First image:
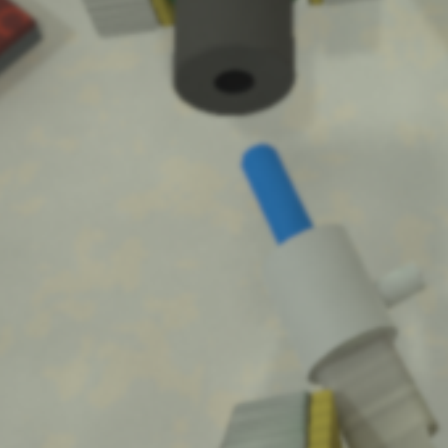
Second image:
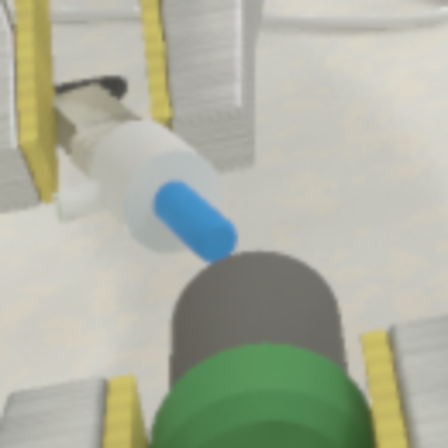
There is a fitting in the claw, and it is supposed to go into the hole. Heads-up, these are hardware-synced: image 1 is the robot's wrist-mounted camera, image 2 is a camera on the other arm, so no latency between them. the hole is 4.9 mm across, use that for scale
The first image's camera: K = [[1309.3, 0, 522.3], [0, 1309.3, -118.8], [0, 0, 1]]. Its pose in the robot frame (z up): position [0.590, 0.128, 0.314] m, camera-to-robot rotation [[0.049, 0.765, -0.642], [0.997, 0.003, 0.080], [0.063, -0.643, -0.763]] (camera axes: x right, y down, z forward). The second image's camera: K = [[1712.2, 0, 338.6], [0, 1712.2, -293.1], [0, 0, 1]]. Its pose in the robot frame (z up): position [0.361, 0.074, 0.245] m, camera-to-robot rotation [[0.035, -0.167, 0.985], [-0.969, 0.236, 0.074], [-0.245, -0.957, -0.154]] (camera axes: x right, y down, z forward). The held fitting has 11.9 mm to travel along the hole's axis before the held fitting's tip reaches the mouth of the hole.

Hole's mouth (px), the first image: [234, 82]
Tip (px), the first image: [255, 152]
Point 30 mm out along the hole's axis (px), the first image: [233, 304]
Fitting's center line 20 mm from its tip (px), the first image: [325, 298]
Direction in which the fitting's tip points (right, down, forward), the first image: [-0.49, -0.70, 0.52]
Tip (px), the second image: [219, 243]
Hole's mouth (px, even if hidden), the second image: [255, 324]
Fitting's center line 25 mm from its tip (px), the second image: [142, 173]
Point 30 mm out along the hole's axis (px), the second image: [246, 161]
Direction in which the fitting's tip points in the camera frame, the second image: [0.40, 0.02, -0.92]
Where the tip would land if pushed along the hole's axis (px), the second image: [221, 314]
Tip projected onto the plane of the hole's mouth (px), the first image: [255, 71]

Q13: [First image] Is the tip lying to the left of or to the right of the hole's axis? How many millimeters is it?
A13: Right, 2.5 mm

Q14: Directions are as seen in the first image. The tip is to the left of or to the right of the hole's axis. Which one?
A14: Right

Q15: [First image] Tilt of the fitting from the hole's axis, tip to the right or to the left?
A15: Left

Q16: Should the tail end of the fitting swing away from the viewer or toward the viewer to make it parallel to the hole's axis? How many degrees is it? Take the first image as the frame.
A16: Toward, 4 deg

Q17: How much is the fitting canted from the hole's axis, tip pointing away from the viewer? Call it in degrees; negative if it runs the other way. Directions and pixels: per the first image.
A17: -4

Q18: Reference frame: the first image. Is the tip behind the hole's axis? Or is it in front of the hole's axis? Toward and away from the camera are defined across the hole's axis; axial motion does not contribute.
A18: In front

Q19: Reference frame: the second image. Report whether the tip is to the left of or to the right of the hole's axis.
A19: Left
